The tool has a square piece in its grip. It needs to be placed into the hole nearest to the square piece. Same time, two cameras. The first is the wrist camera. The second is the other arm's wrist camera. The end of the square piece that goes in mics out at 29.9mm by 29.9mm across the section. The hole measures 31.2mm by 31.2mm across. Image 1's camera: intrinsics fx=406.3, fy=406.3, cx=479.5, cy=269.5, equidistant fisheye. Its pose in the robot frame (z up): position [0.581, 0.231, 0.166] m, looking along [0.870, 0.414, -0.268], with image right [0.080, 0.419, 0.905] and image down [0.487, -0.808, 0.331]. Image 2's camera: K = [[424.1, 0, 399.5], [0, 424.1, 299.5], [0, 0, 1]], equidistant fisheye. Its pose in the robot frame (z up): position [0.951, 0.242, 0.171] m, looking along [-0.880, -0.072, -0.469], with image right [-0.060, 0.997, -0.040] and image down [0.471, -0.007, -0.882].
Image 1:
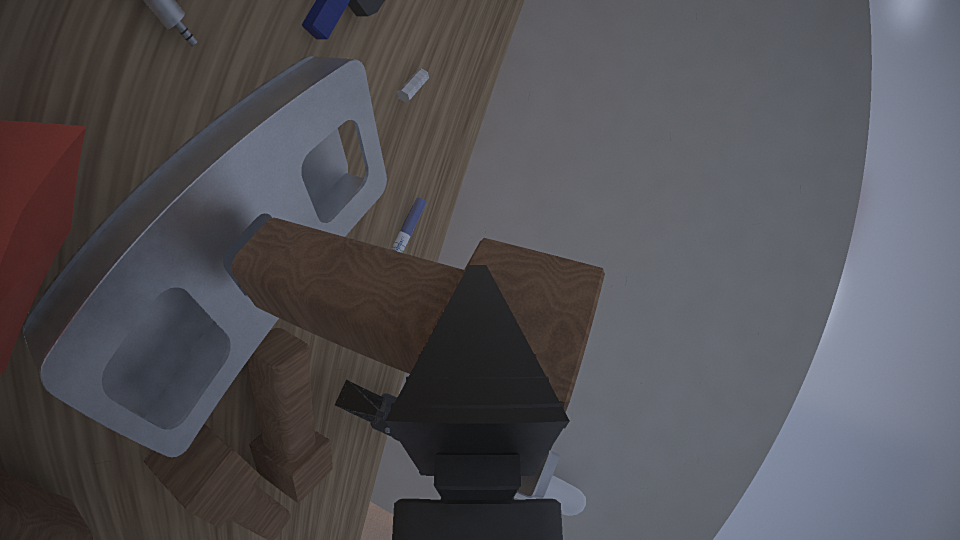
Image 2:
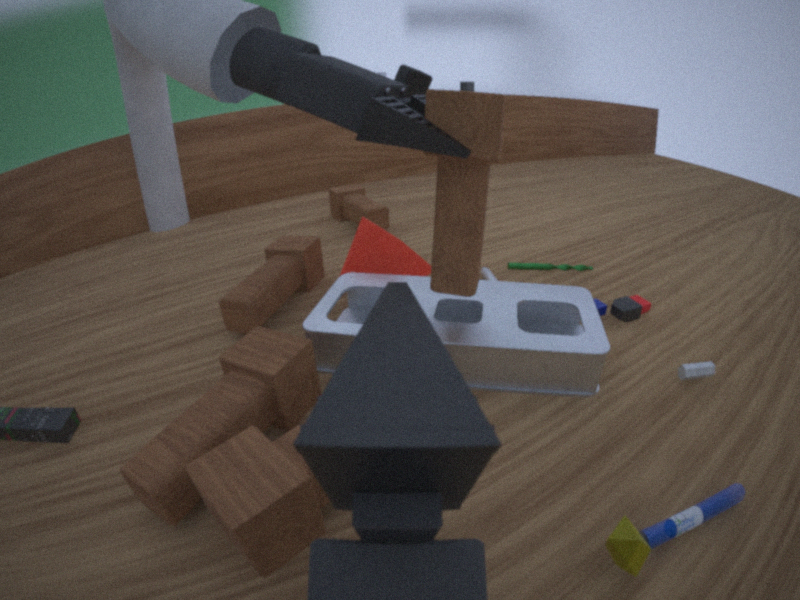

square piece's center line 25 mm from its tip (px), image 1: (309,279)
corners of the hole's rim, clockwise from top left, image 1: (266,207), (291,253), (250,302), (217,259)
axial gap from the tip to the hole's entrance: 14 mm

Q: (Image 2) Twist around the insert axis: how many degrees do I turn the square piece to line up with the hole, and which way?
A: 3°, counterclockwise

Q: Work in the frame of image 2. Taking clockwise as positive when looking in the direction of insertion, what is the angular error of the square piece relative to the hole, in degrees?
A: 3°
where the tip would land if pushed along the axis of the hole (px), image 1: (245,252)
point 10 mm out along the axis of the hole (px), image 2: (459,296)
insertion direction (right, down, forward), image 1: [-0.90, -0.33, 0.27]
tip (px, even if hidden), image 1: (265,263)
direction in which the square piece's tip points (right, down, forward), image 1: [-0.93, -0.25, 0.28]

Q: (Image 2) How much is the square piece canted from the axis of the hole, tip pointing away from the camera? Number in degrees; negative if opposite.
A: -3
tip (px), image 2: (454,286)
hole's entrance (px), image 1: (257,256)

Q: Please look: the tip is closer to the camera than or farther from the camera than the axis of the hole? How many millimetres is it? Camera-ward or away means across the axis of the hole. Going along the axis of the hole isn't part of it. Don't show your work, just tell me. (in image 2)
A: 7 mm farther

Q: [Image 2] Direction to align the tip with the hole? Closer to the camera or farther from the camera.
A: closer
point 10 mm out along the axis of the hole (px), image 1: (271,263)

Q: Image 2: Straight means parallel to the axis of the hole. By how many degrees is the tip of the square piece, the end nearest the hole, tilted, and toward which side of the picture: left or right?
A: 4° to the left
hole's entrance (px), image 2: (459,310)
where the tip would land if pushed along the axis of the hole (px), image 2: (454,304)

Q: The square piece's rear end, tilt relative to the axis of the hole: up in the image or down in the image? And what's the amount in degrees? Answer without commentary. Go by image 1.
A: 4° up
